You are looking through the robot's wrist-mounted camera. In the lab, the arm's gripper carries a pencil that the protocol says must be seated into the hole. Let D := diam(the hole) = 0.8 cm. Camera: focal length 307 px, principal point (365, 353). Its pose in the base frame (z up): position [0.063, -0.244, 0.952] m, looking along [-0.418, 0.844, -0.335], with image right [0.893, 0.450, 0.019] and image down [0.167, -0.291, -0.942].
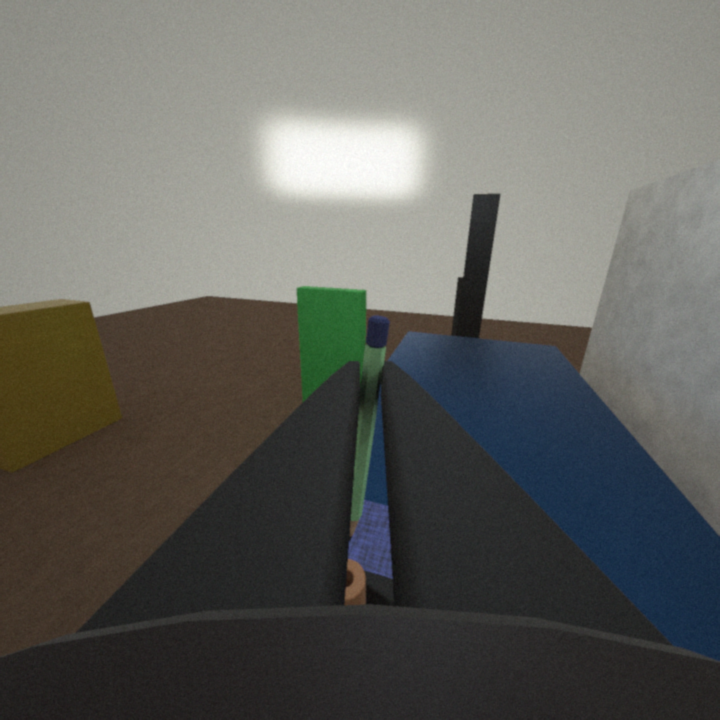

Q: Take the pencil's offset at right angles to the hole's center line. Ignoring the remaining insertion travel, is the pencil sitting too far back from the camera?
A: Yes.
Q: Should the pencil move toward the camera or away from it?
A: toward
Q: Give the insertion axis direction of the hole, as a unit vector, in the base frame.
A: [0.02, 0.00, -1.00]
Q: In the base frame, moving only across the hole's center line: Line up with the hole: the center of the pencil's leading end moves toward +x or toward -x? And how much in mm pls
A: 1.9 mm -x
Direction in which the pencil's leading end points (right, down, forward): [-0.11, 0.94, 0.33]
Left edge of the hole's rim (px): (336, 578)
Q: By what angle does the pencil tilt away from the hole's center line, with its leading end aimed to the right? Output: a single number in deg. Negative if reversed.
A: -6.6
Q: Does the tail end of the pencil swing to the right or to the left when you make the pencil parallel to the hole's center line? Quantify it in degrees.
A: 6.6 deg left
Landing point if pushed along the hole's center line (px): (350, 575)
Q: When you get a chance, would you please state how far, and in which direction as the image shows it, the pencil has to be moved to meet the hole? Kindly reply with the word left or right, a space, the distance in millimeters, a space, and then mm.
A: left 2.7 mm
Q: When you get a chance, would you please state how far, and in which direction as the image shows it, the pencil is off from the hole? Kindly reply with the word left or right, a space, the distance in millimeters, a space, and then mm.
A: right 2.7 mm
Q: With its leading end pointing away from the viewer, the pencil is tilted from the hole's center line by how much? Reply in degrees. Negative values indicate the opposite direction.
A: 0.7
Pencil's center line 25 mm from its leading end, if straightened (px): (348, 494)
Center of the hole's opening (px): (344, 577)
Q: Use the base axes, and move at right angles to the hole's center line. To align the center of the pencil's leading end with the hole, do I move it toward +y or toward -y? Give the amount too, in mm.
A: 2.1 mm -y
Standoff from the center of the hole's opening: 21.7 mm
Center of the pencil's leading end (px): (349, 540)
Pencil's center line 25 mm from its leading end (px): (355, 495)
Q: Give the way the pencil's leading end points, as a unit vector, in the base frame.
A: [-0.08, -0.05, -1.00]
